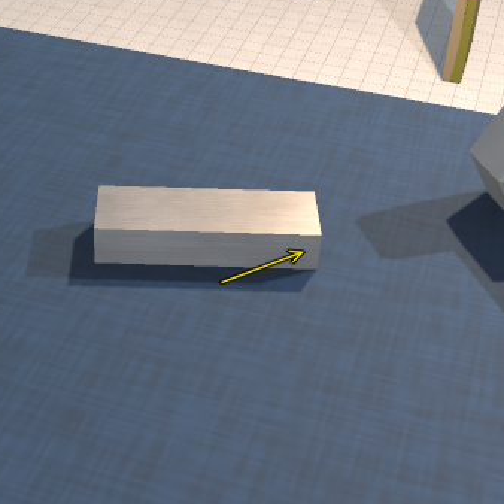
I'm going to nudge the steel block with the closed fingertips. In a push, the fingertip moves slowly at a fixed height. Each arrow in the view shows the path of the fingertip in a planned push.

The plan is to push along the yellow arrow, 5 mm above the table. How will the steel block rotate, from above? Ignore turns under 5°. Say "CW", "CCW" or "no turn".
CCW
